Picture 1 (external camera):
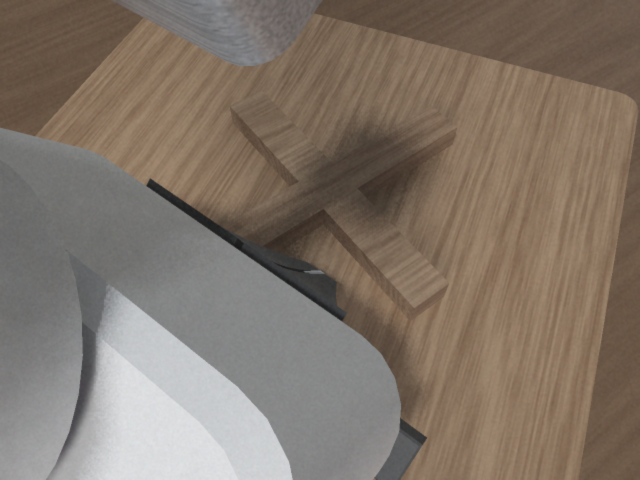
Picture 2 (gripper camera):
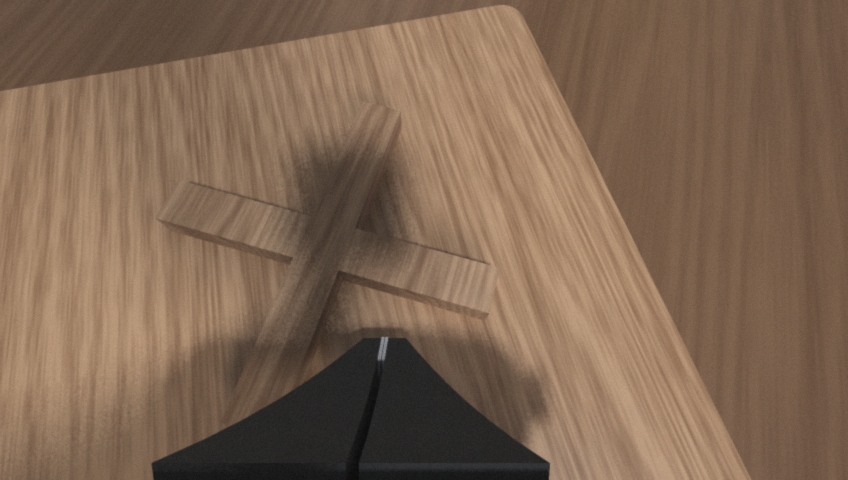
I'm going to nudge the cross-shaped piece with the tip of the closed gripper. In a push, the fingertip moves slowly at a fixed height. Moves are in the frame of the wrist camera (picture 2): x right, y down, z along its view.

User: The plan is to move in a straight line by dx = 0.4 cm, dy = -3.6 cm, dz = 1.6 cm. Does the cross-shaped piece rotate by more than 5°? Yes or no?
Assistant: Yes

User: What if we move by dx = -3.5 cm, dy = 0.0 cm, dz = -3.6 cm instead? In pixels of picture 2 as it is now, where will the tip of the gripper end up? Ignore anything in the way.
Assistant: [221, 402]

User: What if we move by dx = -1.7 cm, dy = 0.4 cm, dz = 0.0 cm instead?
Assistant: [331, 371]
